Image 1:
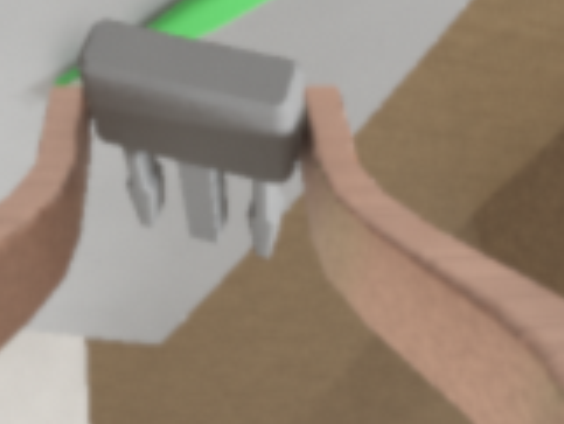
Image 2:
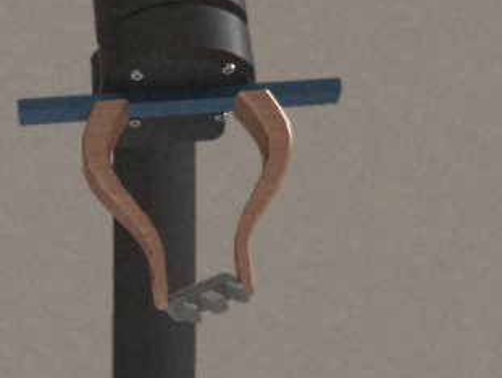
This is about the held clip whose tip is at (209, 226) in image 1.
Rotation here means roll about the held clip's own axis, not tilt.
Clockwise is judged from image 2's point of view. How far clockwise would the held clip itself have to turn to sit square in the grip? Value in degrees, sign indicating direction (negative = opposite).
18
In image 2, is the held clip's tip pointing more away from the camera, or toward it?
toward
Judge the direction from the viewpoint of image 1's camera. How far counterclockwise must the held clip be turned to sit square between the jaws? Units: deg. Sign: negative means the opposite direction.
18
